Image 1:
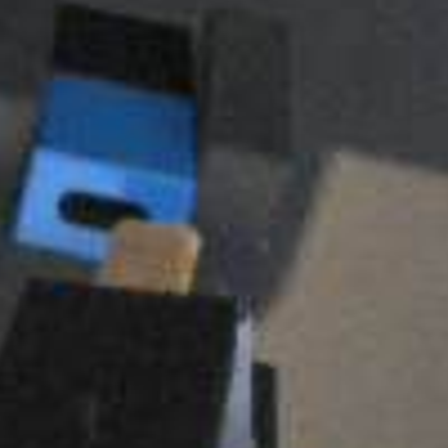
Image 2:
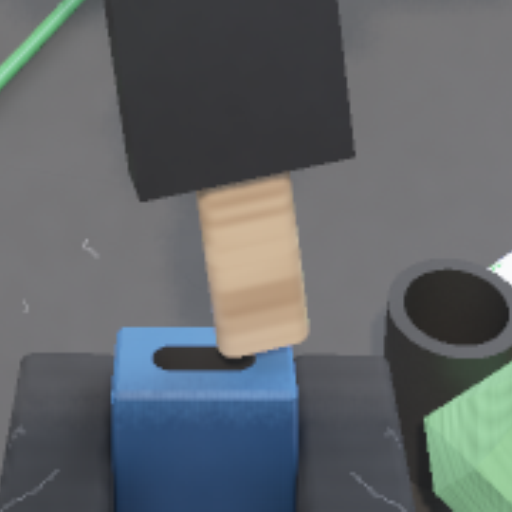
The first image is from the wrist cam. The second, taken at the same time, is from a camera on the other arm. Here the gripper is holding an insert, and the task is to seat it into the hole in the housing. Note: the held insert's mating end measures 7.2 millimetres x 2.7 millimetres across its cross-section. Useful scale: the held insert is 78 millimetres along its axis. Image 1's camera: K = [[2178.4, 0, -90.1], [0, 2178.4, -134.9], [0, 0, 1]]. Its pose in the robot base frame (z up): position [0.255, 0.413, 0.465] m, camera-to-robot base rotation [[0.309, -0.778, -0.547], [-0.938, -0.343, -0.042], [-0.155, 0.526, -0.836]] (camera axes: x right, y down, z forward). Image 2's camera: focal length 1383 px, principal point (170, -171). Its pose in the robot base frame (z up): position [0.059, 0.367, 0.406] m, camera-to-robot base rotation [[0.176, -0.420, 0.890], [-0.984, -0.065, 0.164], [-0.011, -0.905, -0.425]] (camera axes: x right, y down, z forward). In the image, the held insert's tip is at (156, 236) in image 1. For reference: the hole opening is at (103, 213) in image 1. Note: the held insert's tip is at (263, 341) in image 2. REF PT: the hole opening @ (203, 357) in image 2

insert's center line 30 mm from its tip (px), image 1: (101, 423)
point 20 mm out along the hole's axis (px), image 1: (94, 340)
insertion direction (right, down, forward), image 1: [0.12, -0.33, 0.94]
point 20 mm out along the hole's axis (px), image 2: (202, 114)
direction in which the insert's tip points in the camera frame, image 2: [0.13, 0.97, 0.19]
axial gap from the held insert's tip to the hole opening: 1.5 mm
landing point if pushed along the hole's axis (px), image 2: (263, 359)
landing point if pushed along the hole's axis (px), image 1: (156, 227)
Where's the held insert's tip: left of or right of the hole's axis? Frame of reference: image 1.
right
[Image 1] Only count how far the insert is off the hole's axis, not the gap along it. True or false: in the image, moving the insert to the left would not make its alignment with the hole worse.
True
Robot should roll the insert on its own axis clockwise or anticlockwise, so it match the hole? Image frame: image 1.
clockwise
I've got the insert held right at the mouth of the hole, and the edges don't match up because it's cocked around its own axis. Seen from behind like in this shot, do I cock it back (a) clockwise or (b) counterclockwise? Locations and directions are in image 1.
a
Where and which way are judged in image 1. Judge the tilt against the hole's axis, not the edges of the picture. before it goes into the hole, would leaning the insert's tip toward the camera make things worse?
no
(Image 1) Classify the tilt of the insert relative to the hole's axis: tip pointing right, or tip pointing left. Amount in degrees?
right, 7 degrees
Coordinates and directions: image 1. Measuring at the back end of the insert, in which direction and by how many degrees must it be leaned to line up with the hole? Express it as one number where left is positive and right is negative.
-7°
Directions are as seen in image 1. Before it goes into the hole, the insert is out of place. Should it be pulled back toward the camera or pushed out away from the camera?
Pulled back
